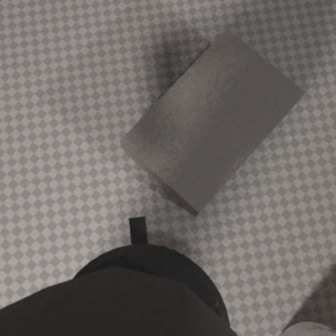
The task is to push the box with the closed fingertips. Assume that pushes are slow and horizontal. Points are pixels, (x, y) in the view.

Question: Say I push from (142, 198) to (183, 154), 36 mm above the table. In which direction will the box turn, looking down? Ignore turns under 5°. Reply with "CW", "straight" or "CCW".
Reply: straight
